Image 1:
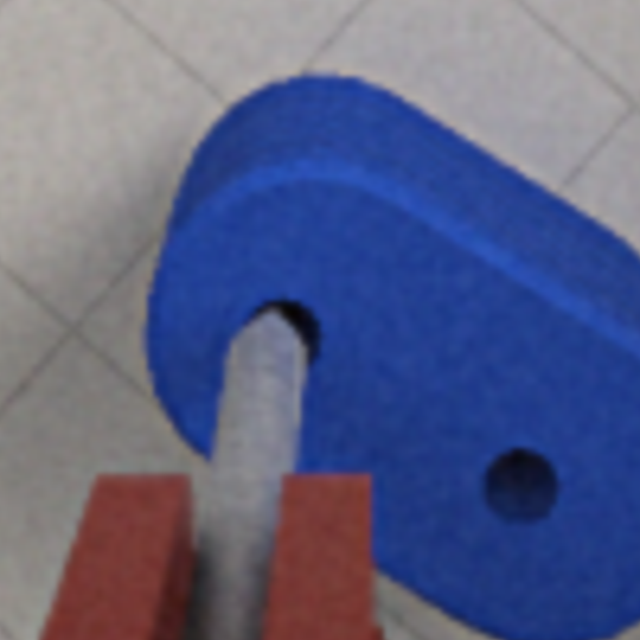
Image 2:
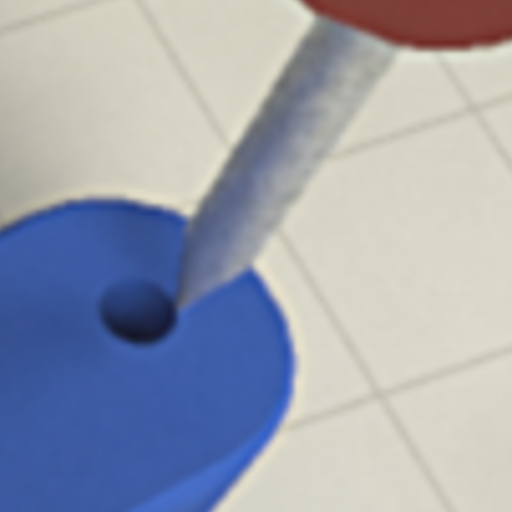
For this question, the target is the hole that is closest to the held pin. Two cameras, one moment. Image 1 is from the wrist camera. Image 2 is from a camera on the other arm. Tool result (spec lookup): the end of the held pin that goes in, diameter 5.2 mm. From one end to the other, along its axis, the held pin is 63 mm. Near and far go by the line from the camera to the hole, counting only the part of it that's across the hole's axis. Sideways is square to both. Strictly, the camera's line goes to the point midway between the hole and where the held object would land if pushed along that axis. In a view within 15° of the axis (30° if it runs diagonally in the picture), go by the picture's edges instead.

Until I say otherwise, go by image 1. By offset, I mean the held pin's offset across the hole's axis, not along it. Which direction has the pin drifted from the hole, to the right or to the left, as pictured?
It has drifted to the left.
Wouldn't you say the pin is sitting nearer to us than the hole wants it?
Yes
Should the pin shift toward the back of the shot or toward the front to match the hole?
Toward the back
